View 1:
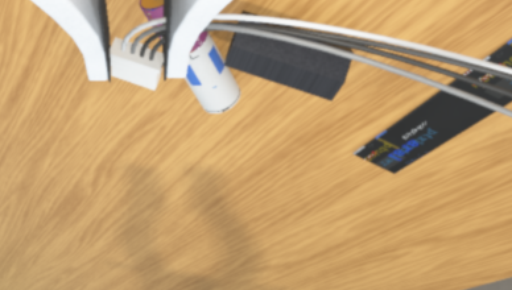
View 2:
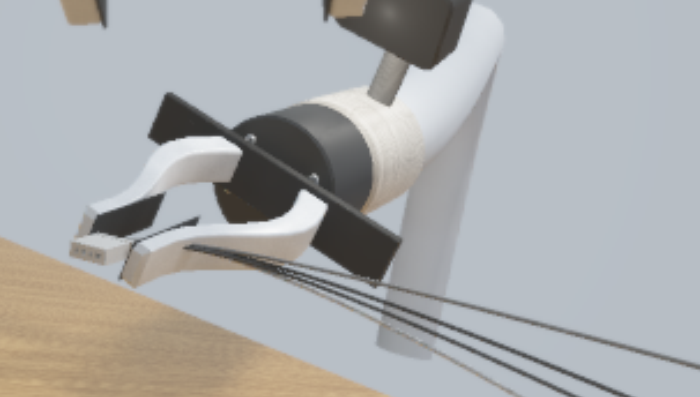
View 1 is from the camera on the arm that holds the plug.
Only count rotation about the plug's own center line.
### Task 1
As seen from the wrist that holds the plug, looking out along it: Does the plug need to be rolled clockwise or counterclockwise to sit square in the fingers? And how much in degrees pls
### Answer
Counterclockwise, 22°

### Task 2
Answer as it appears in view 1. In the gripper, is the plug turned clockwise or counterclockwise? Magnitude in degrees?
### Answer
Clockwise, 22°

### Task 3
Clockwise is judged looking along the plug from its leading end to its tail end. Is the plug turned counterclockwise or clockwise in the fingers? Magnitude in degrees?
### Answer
Counterclockwise, 22°

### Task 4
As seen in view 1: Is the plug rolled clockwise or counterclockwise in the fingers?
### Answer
Clockwise
